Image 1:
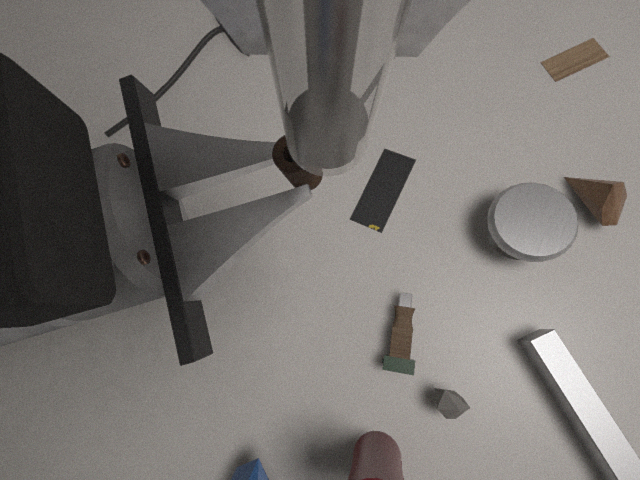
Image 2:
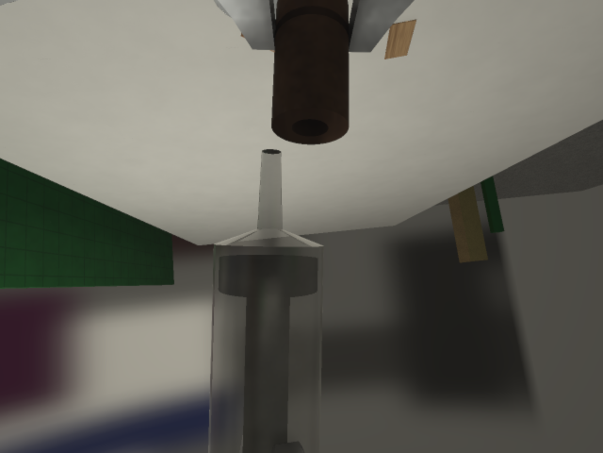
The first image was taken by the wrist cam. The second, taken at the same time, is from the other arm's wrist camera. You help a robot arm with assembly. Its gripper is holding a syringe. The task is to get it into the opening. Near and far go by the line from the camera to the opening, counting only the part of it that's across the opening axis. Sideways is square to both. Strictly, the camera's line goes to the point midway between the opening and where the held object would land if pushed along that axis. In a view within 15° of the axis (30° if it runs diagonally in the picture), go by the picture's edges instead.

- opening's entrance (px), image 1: (292, 152)
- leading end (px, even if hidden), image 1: (326, 164)
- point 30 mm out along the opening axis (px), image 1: (261, 105)
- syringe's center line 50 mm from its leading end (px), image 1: (331, 49)
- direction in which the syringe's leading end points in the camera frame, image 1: [0.00, 0.17, 0.99]
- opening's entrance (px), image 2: (310, 128)
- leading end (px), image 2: (271, 151)
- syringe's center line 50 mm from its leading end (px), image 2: (265, 416)
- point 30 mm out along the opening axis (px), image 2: (306, 315)
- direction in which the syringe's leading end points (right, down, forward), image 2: [0.02, -1.00, 0.03]
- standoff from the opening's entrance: 0.4 mm
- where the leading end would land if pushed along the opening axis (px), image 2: (271, 149)
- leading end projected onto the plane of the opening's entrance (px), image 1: (326, 164)

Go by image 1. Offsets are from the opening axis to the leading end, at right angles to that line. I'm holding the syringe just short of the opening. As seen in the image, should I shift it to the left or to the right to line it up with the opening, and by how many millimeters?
To the left, 7.6 mm

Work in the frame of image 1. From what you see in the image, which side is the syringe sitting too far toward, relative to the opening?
The right

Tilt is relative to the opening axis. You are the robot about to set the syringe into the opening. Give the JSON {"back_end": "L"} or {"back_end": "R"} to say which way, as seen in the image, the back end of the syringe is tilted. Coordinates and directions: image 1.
{"back_end": "R"}

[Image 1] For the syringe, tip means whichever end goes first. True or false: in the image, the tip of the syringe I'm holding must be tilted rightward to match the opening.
True

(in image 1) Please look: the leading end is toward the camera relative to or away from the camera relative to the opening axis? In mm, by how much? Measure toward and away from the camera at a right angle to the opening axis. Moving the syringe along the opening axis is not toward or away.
toward, 8.7 mm

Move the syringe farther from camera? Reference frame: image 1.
Yes
